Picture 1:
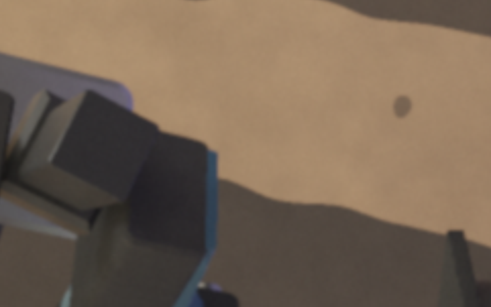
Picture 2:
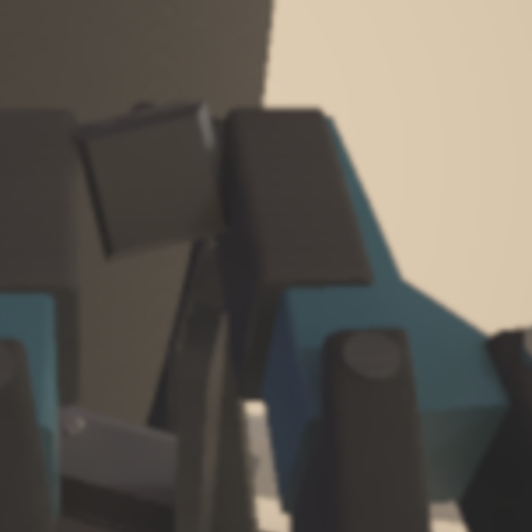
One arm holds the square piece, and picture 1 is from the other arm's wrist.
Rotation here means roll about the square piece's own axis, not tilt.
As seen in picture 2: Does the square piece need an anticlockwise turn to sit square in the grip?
No

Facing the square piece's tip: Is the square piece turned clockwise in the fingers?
Yes

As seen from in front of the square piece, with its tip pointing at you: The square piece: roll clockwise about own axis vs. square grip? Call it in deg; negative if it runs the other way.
+13

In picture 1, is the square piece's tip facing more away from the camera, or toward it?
Toward
